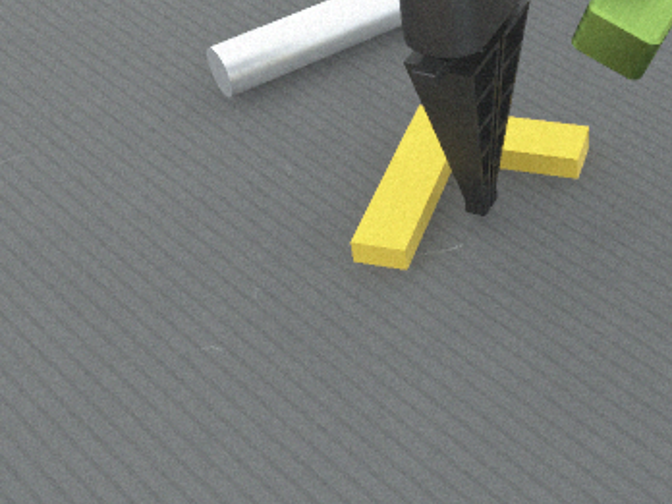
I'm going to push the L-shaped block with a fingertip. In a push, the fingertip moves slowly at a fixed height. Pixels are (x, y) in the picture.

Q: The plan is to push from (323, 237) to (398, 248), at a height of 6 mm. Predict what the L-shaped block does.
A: It slides, and turns counterclockwise by about 20° (seen from above).
